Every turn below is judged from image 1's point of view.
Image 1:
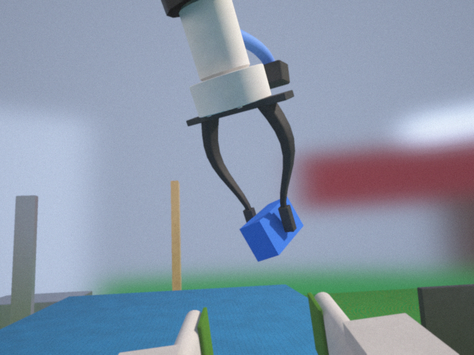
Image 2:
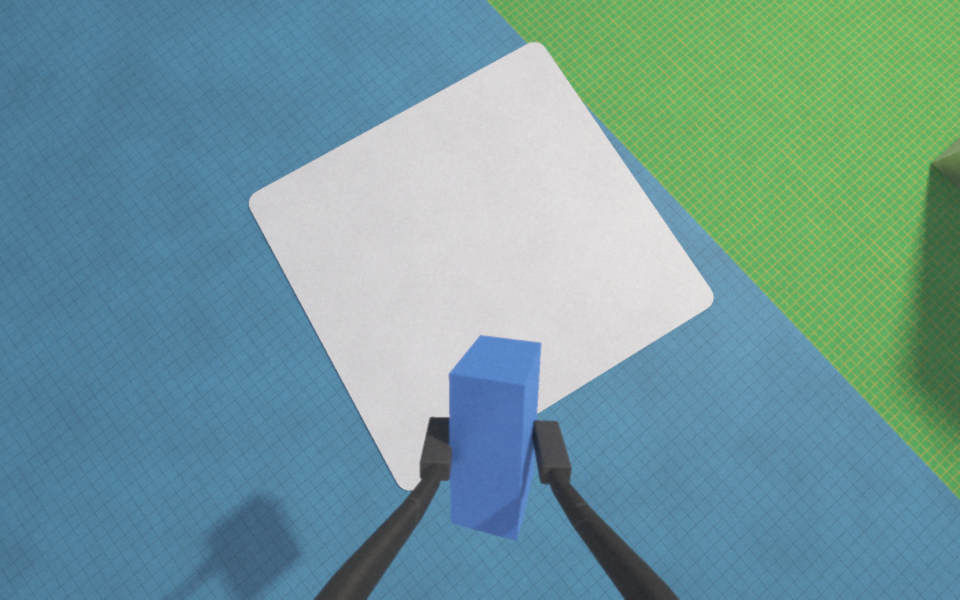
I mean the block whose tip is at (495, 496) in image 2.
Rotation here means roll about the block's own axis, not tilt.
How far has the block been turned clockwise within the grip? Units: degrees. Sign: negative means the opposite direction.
-16

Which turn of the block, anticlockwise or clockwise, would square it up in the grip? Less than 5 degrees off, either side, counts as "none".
Clockwise
